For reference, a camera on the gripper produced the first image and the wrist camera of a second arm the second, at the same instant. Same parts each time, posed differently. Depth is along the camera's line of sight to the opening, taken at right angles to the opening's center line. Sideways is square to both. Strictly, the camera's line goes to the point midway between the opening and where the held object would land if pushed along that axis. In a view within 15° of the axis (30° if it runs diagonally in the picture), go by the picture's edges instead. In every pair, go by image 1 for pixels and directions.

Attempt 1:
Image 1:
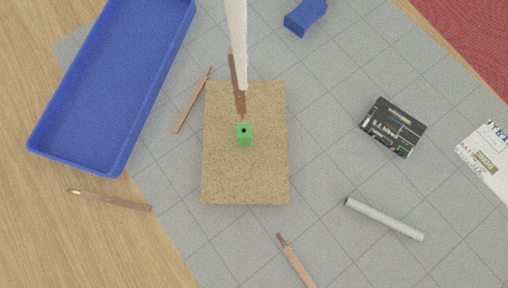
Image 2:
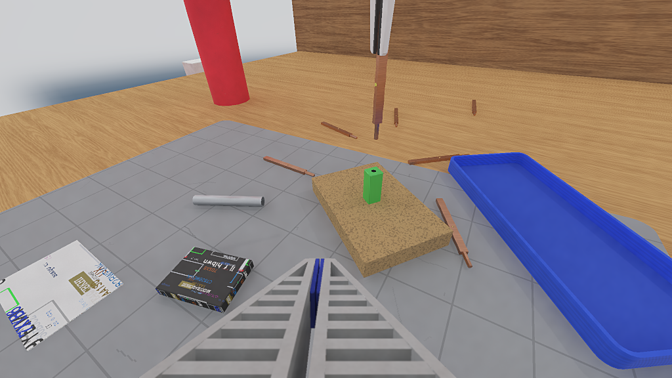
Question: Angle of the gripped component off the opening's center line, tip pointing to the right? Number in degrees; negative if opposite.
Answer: 0

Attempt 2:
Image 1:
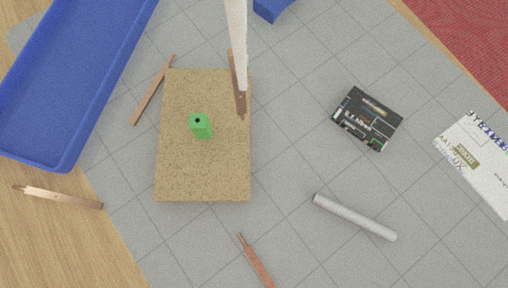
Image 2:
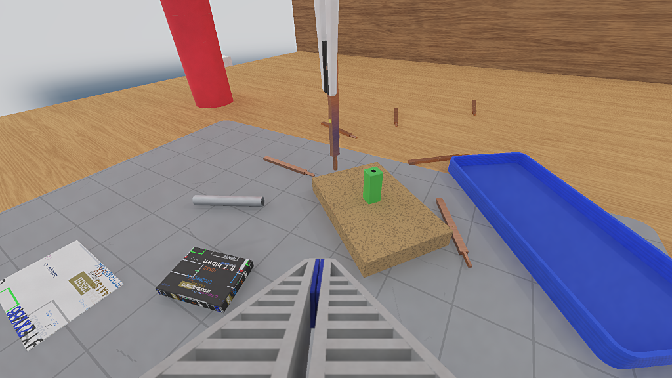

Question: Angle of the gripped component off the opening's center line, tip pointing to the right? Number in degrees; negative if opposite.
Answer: 0

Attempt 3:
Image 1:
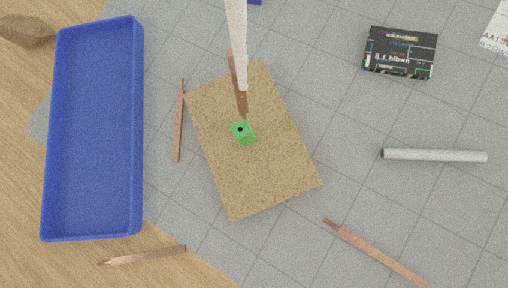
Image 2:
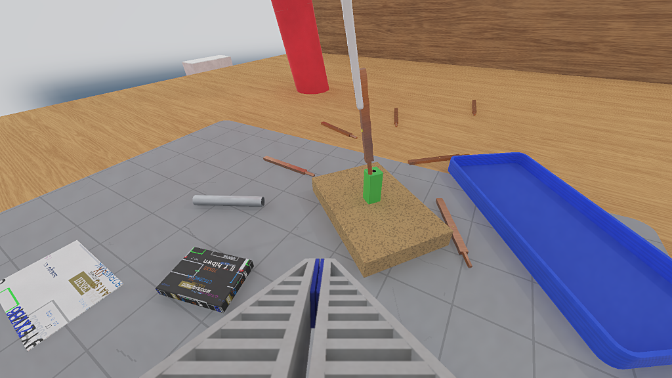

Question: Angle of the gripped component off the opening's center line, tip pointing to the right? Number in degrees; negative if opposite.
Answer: -8

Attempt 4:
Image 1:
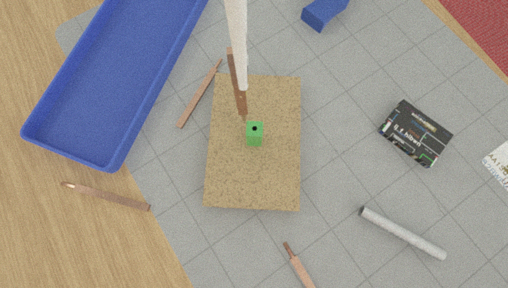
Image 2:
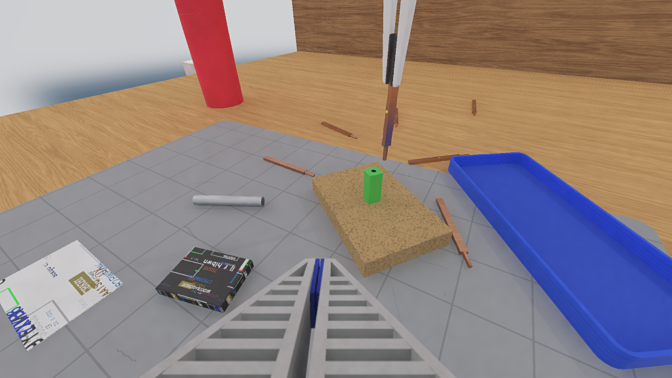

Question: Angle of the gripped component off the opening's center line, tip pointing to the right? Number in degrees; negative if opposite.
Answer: 1
